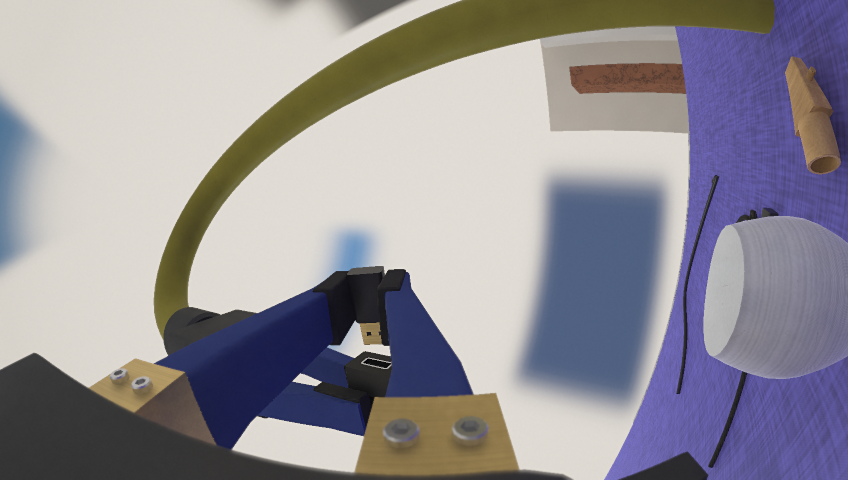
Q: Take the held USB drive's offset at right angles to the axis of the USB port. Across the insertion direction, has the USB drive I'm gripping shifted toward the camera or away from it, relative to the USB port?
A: It has shifted away from the camera.
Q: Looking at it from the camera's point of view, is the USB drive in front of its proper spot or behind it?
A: behind
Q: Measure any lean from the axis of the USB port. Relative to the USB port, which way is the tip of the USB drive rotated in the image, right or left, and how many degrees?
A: Right, 4 degrees
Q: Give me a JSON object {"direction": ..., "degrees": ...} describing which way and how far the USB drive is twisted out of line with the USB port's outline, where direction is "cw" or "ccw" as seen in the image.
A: {"direction": "ccw", "degrees": 21}
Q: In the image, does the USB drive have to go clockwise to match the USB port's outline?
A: Yes.
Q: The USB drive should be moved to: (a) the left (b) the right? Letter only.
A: a
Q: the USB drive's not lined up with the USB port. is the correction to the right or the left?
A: to the left
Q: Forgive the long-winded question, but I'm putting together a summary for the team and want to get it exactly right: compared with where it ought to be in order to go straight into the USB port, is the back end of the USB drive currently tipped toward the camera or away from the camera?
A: Toward
